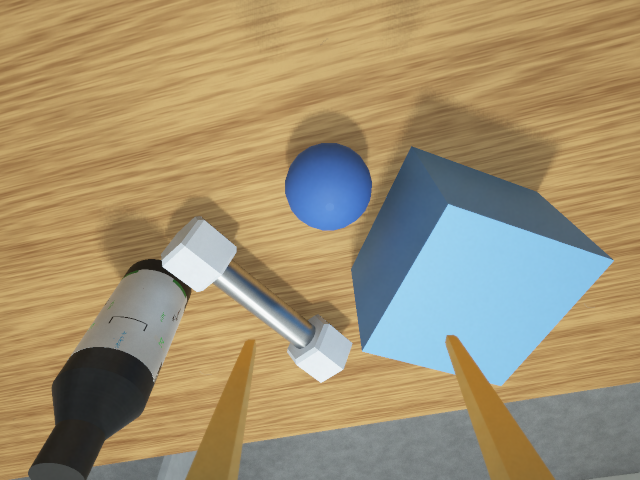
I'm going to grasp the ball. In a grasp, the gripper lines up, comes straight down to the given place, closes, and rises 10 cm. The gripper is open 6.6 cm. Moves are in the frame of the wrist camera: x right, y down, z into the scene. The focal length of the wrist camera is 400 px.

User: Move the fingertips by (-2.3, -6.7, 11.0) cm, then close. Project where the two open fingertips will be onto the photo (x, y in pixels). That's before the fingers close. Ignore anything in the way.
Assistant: (247, 189) and (353, 187)

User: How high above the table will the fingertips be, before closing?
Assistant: 4.6 cm

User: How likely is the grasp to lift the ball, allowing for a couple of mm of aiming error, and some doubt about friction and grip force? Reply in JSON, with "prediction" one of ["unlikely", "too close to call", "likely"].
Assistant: {"prediction": "unlikely"}

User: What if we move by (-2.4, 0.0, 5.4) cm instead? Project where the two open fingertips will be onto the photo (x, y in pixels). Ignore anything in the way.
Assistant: (224, 314) and (361, 310)

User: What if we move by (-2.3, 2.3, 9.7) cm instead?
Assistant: (243, 338) and (355, 336)

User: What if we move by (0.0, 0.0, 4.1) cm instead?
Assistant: (270, 319) and (417, 316)

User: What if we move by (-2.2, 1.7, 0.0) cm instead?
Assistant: (191, 391) and (381, 387)

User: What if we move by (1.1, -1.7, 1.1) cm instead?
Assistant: (290, 289) and (466, 285)

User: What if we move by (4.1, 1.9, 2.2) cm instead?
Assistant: (365, 376) and (530, 372)

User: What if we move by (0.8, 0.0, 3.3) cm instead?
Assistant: (286, 323) and (439, 319)

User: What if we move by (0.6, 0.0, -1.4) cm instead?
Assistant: (268, 354) and (479, 349)
